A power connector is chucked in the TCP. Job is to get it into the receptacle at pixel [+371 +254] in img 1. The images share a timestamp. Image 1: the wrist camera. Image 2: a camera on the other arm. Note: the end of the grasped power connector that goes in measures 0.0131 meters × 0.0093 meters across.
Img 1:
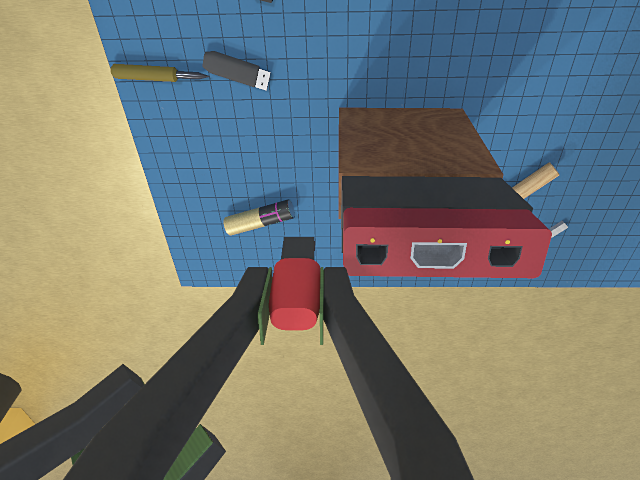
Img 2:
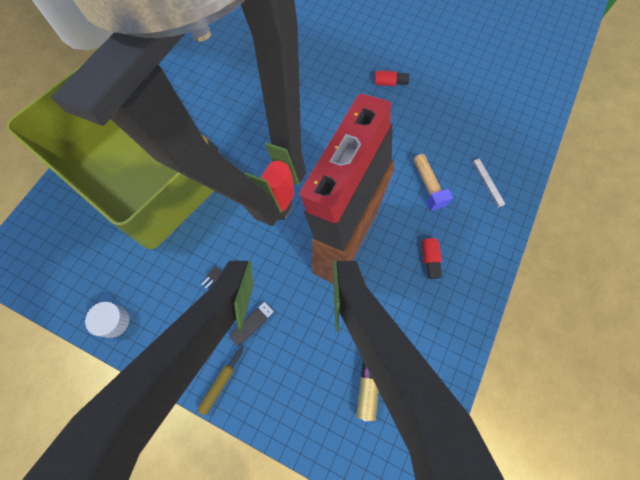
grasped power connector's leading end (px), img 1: (299,245)
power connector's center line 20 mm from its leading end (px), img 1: (297,276)
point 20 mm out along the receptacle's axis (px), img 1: (375,277)
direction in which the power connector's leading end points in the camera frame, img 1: [0.00, -0.60, 0.80]
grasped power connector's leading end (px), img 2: (282,210)
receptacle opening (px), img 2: (325,186)
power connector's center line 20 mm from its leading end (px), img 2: (279,195)
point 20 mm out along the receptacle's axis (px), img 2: (321,168)
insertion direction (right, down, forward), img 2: [0.15, 0.41, 0.90]
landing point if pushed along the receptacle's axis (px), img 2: (287,220)
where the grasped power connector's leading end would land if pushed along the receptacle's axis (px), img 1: (301,231)
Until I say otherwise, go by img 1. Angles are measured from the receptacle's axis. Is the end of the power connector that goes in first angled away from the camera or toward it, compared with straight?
toward
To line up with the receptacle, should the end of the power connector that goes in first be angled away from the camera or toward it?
away
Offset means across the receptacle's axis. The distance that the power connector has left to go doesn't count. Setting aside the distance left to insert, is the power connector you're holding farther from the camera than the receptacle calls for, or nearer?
Nearer
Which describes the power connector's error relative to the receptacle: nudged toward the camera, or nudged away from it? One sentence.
It's nudged toward the camera.
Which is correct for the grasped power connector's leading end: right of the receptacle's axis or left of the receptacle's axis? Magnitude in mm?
32.3 mm left
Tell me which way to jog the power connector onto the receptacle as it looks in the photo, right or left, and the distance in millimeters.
Right, 32.3 millimeters
